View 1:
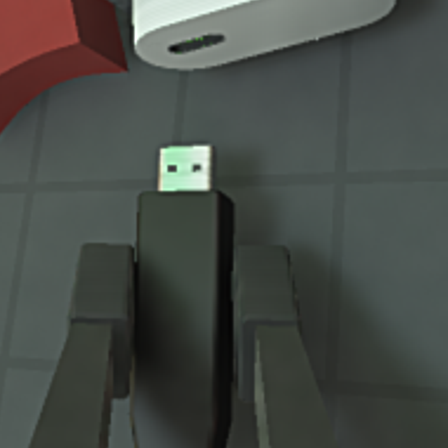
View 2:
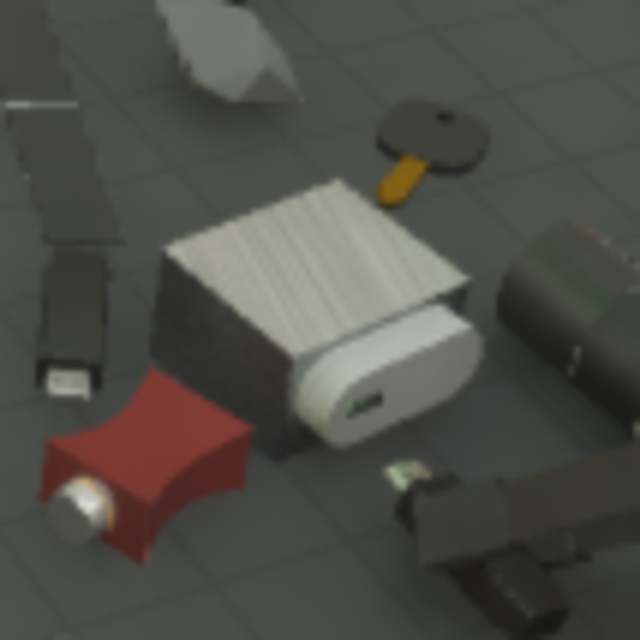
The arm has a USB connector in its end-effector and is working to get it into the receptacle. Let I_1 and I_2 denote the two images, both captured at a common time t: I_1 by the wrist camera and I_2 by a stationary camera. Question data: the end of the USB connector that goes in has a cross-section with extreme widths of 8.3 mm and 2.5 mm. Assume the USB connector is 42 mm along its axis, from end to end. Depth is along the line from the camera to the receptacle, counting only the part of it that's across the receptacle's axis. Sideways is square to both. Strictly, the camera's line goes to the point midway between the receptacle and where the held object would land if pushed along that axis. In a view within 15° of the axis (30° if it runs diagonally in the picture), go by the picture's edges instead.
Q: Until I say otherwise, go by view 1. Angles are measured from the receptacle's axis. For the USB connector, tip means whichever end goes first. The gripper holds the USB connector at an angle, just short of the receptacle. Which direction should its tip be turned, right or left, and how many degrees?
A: Left, 4 degrees

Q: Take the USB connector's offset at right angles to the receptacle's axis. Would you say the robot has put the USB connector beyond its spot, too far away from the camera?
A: Yes

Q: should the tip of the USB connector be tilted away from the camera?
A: yes

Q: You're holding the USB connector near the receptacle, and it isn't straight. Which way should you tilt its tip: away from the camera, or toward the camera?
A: away

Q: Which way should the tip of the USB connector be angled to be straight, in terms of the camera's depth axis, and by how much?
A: Away from the camera, 6°

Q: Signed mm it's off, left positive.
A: 2.0 mm

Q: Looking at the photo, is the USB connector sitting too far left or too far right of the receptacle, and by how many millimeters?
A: Too far left, 2.0 mm
